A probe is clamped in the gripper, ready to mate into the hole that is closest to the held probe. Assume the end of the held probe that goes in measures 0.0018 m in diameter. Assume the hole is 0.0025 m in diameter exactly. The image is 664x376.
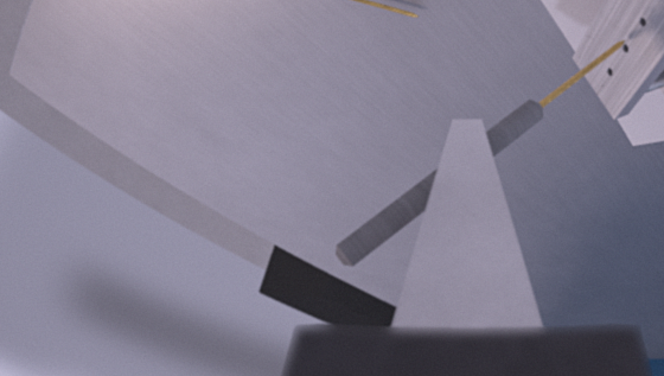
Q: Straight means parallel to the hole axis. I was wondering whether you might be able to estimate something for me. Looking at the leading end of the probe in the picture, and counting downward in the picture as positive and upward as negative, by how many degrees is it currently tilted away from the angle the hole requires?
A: -16°

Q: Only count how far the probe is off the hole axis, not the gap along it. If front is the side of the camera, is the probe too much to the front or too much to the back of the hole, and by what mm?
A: Too much to the front, 2.6 mm.

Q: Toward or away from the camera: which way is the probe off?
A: Toward the camera

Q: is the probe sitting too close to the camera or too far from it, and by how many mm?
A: too close to the camera, 2.6 mm

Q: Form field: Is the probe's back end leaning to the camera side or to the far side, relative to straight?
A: The back end leans 2° to the camera side.

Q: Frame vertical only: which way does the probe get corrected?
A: Toward the bottom

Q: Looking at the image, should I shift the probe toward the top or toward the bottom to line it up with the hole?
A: Shift it toward the bottom of the image.

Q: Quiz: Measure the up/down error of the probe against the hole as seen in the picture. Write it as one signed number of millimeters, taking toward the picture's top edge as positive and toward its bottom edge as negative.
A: +2.3 mm
